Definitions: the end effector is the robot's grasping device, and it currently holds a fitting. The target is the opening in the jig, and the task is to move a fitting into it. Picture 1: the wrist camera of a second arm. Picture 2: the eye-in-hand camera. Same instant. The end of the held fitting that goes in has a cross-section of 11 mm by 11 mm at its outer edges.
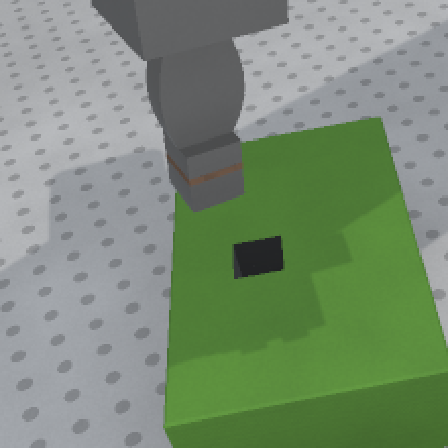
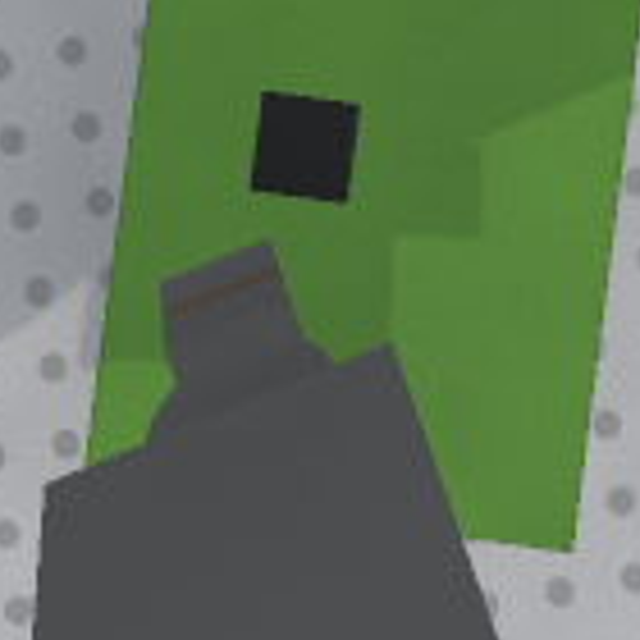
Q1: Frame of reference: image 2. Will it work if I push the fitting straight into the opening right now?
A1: No. Tilt the fitting's rear end 8.9 deg left, pivoting on its leading end. Roll it 26.0 deg clockwise, as seen from its rear end. Shift the fitting 0.51 cm right and 0.65 cm towards the camera. Then guide it straight in.
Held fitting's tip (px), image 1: (207, 189)
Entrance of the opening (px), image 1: (258, 256)
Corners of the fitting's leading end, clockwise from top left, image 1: (172, 184), (219, 168), (243, 194), (194, 212)
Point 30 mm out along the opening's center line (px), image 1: (228, 151)
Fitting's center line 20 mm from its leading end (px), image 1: (198, 103)
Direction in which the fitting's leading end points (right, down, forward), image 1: [-0.03, 0.80, 0.60]
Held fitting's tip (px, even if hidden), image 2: (233, 311)
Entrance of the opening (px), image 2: (305, 147)
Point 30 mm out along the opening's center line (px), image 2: (293, 267)
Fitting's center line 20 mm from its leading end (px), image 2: (251, 427)
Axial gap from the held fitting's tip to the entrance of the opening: 2.64 cm
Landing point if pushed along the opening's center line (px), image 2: (252, 198)
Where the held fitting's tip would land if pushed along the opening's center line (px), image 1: (236, 281)
